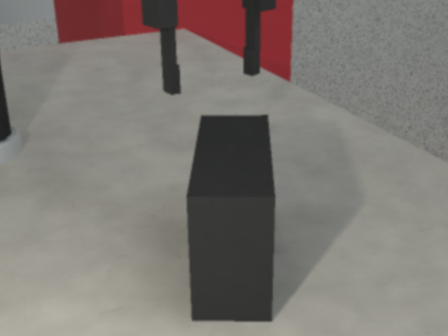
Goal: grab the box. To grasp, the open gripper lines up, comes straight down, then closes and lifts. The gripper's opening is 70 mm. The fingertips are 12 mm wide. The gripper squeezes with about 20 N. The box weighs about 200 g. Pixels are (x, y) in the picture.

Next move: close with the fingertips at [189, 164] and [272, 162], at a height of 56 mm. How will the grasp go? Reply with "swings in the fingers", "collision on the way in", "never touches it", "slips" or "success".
success
